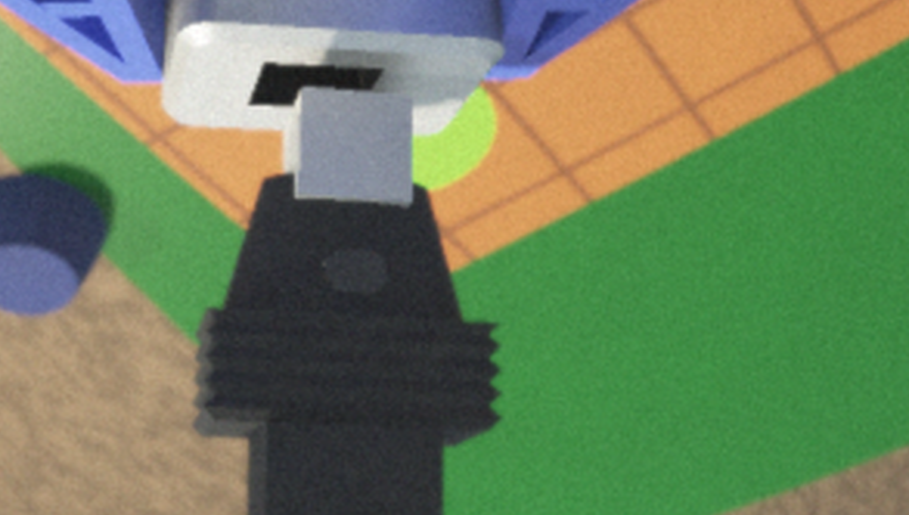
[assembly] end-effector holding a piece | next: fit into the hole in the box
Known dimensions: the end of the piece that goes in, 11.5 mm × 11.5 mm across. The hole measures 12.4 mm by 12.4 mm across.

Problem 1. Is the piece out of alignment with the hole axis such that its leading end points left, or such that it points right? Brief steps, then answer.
Leading end at x=346, y=109
30 mm back along its center line: x=342, y=394
If it were straight, that would be at x=353, y=394
The difference has a component of 10.8 px left
At about 10.16 px/mm, that's 10.8 / 10.16 = 1.1 mm
Its back end leans asin(1.1 / 30) = 2° that way, so its leading end points right
Final answer: Right
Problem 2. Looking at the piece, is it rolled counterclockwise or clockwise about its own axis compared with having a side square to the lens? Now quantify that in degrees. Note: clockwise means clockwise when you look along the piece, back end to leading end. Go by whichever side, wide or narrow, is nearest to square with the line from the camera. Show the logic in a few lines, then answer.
Across its leading end, its midline runs from x=295, y=105 to x=397, y=113
Square to the camera, that would run from x=294, y=108 to x=398, y=110
So it's rolled about 10° clockwise
Final answer: 10 degrees clockwise
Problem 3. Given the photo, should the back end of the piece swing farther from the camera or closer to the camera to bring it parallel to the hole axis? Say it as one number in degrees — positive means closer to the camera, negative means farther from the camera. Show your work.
If it were straight, the piece would be seen about 70° from end-on
It's seen about 69° from end-on
Its back end leans 70 - 69 = 1° closer to the camera, so its leading end points farther from the camera
Final answer: -1
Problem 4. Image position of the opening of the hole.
x=313, y=87
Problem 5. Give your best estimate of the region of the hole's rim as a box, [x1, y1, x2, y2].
[247, 62, 384, 110]
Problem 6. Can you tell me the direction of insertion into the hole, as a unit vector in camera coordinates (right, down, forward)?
[-0.02, -0.93, 0.37]
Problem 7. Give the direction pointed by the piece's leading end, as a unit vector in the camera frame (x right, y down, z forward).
[0.01, -0.93, 0.37]
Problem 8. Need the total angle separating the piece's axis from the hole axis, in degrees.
2
